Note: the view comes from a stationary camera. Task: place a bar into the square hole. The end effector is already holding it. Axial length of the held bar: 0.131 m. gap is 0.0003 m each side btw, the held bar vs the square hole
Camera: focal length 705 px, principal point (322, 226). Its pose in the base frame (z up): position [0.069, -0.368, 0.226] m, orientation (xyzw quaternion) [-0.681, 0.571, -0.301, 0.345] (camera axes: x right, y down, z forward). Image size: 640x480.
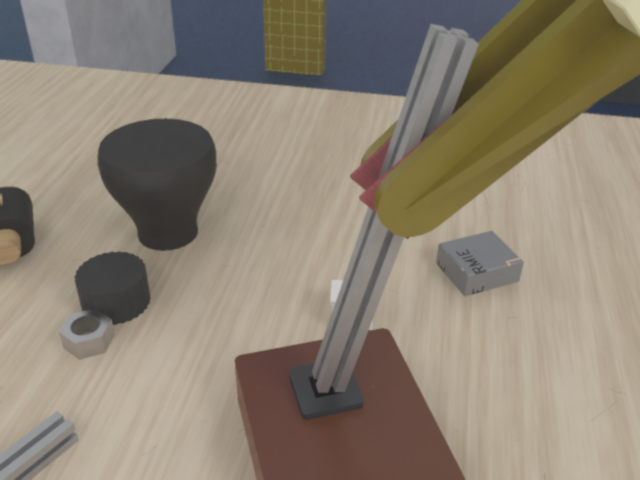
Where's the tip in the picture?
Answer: (328, 381)

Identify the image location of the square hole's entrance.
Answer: (325, 384)

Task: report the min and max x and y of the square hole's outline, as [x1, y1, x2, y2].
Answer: [308, 371, 343, 398]

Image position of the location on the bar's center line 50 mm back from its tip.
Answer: (367, 274)

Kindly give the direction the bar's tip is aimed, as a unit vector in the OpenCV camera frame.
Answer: [-0.25, 0.81, 0.53]

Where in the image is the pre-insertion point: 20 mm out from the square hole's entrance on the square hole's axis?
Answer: (326, 346)

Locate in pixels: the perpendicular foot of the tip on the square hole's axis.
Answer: (325, 372)

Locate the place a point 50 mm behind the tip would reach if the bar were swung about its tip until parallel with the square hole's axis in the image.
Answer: (331, 274)

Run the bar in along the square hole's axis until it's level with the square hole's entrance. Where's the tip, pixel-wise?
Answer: (327, 393)

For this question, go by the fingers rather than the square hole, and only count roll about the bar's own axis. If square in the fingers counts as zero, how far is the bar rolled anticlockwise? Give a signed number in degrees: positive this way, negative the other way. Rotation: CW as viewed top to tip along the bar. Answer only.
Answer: 3

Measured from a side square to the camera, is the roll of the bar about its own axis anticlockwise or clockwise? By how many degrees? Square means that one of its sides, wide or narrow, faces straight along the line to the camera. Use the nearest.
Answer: Anticlockwise, 29°

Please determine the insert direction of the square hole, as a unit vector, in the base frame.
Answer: [0.00, 0.00, -1.00]

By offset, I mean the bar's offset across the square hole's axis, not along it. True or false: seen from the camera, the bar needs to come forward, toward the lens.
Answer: False

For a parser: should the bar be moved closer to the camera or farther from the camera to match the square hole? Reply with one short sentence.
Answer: It should be moved farther from the camera.

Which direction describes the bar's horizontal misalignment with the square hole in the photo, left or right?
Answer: Right

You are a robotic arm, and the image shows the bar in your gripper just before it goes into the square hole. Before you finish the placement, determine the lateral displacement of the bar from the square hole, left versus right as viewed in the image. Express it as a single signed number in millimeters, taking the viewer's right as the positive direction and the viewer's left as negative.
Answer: +0.9 mm

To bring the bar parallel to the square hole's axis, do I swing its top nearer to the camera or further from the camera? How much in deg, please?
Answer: Nearer, 3°

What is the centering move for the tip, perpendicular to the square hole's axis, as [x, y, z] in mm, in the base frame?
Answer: [4.0, 1.5, 0.0]

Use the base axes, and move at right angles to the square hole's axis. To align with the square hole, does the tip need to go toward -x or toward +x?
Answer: +x

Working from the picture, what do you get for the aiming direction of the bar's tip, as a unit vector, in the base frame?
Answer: [-0.08, 0.22, -0.97]
